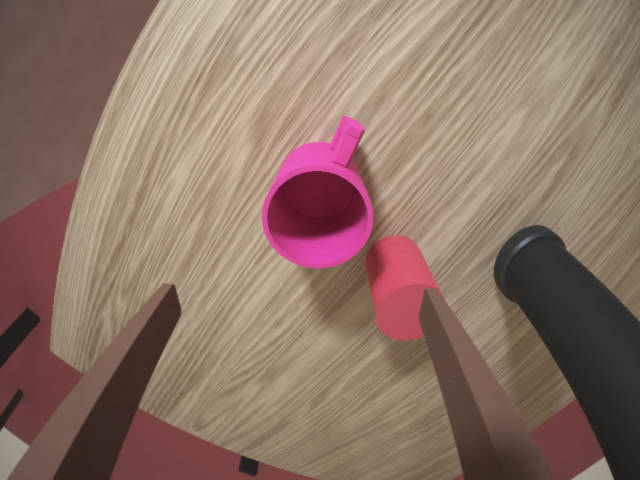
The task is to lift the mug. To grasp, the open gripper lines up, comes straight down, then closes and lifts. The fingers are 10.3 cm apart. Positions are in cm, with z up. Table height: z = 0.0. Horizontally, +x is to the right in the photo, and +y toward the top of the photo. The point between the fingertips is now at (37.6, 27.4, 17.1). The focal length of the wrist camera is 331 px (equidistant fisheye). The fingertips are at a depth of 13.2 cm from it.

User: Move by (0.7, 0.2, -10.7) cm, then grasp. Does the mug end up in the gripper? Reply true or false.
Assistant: true

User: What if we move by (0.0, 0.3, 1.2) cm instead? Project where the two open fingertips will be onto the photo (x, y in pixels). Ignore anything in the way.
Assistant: (165, 309) and (430, 315)

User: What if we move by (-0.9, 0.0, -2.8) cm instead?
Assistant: (182, 264) and (390, 268)

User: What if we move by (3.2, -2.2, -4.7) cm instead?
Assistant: (268, 281) and (446, 281)

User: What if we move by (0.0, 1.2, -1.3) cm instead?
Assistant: (183, 259) and (418, 263)

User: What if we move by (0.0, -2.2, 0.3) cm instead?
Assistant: (187, 339) and (414, 345)

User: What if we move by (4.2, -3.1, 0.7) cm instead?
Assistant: (278, 365) and (494, 357)
